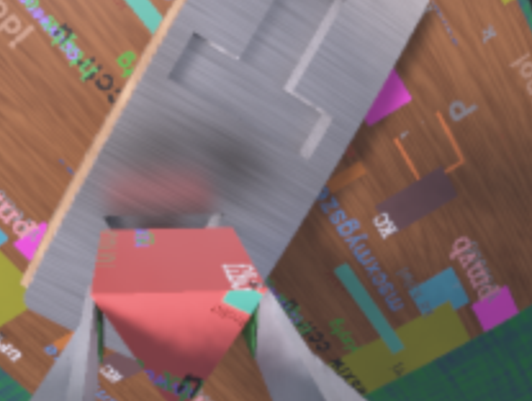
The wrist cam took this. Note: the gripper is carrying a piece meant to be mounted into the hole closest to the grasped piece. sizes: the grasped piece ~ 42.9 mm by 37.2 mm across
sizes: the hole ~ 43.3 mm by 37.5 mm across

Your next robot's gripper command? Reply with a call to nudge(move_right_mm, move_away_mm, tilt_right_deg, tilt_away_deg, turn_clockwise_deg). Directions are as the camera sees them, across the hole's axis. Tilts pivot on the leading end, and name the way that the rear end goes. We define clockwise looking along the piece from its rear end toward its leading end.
nudge(0.0, 0.0, 1, 0, 0)
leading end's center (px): (167, 264)
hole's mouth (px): (164, 248)
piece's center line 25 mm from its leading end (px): (172, 294)
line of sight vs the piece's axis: 20°
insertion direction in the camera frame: [-0.08, -0.25, 0.97]
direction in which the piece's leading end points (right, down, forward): [-0.07, -0.24, 0.97]
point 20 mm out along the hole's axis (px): (168, 268)
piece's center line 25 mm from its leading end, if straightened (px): (173, 294)
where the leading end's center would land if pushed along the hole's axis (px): (164, 248)
